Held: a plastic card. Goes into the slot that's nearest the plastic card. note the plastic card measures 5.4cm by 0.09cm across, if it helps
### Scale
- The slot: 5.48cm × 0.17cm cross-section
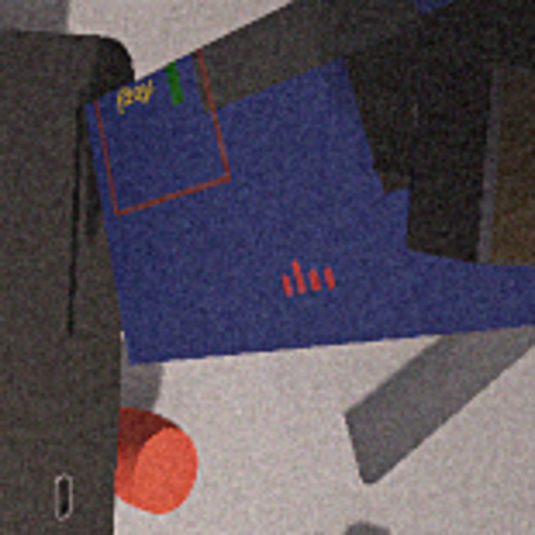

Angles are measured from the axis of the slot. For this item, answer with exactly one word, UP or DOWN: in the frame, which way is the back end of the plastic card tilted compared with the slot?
UP

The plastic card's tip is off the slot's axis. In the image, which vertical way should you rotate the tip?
Up

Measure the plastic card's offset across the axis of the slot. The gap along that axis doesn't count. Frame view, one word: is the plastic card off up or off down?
down

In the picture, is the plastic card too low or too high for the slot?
It's too low in the picture.

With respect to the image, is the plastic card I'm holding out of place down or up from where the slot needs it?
down

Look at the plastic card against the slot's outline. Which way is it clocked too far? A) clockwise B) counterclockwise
A

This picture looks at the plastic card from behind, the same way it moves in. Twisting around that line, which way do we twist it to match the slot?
Counterclockwise.

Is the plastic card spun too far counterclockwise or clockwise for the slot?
Clockwise
